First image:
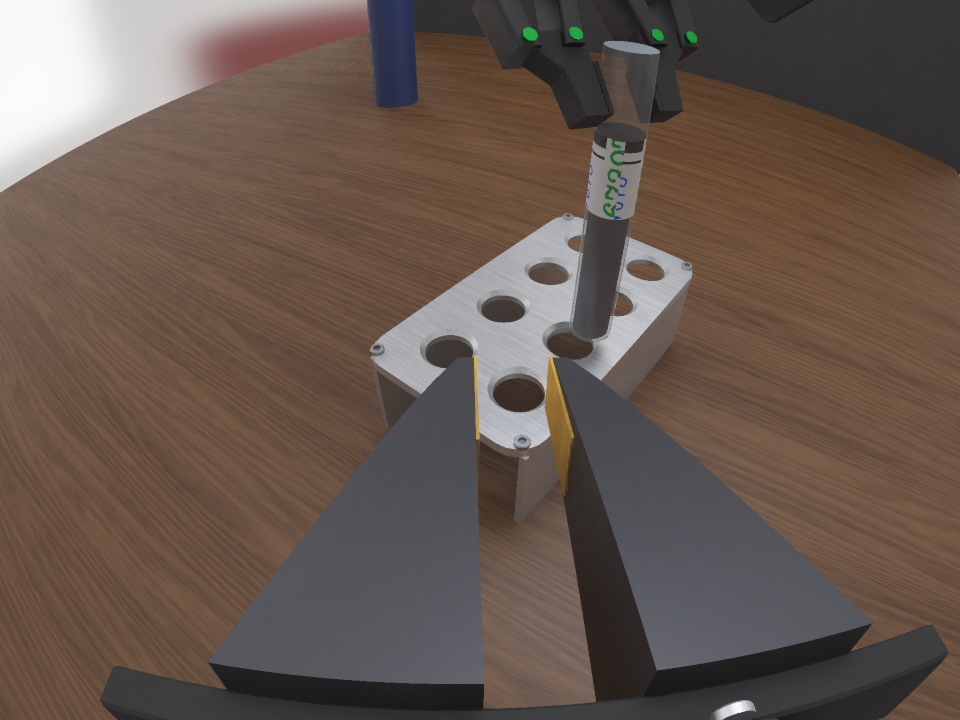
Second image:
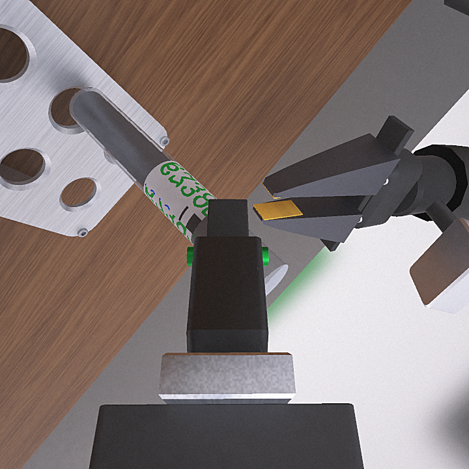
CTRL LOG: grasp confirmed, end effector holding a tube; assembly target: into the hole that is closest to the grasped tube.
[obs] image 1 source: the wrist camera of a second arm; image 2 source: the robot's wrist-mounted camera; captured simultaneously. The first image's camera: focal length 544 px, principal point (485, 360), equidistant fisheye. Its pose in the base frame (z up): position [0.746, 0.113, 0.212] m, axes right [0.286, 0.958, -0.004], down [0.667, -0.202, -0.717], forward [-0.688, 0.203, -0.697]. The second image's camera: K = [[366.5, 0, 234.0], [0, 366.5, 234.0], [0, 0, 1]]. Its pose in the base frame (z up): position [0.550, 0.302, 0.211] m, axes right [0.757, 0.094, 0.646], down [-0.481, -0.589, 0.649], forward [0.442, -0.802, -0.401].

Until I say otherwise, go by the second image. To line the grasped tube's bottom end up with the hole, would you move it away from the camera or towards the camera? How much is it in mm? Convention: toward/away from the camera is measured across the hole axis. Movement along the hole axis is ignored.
Away, 4 mm

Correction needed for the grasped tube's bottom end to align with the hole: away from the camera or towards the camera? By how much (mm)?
Away, 4 mm

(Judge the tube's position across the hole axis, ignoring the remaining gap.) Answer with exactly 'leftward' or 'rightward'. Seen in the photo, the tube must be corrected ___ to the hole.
leftward

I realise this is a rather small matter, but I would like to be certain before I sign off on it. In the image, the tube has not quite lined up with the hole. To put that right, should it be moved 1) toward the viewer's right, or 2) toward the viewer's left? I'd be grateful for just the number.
2

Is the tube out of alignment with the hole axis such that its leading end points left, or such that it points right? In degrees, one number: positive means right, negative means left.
-1
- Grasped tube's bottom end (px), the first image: (589, 329)
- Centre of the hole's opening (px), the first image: (570, 339)
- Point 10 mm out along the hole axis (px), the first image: (573, 321)
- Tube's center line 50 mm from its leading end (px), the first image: (607, 224)
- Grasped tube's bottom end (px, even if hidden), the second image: (87, 104)
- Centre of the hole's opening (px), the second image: (75, 111)
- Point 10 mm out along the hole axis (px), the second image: (86, 122)
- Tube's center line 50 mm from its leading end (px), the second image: (152, 169)
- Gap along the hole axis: 7 mm
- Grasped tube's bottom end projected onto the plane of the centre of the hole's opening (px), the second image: (79, 96)
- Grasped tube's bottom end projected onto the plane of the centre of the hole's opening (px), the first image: (587, 342)

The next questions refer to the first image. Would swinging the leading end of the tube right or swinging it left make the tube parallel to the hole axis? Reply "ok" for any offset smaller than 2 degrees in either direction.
ok

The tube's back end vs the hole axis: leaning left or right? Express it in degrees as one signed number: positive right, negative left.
1
